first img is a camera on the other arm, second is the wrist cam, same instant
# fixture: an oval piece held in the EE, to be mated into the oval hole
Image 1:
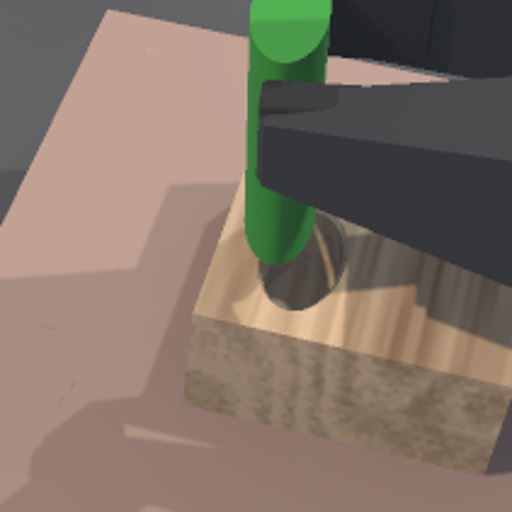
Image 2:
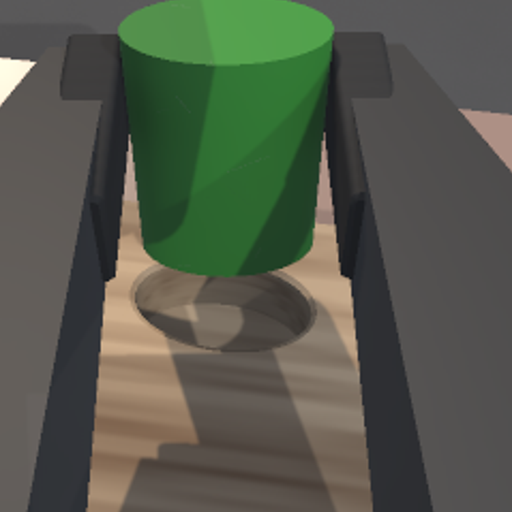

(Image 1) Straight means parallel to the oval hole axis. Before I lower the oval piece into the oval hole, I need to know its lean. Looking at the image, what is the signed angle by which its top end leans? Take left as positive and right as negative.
4.6°
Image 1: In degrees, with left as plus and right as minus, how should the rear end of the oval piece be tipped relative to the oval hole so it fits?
-4.6°
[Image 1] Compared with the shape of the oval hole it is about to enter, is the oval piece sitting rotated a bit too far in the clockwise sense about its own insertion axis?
No
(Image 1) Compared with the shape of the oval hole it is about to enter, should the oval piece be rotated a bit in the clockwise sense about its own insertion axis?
Yes
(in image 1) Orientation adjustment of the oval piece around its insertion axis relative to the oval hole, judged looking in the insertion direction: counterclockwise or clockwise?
clockwise
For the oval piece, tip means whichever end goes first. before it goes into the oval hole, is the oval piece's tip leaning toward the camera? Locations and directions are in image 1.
no
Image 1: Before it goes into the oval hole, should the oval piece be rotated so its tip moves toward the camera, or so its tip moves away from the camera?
It should be rotated so its tip moves toward the camera.
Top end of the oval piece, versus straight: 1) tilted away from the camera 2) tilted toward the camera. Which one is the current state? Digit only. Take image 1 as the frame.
2
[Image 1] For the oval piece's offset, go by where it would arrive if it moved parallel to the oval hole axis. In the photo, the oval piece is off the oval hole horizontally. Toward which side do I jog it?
The right side
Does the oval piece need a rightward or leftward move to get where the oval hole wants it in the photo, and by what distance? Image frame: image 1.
Rightward, 4.8 mm
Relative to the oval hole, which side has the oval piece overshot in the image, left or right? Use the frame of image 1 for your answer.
Left
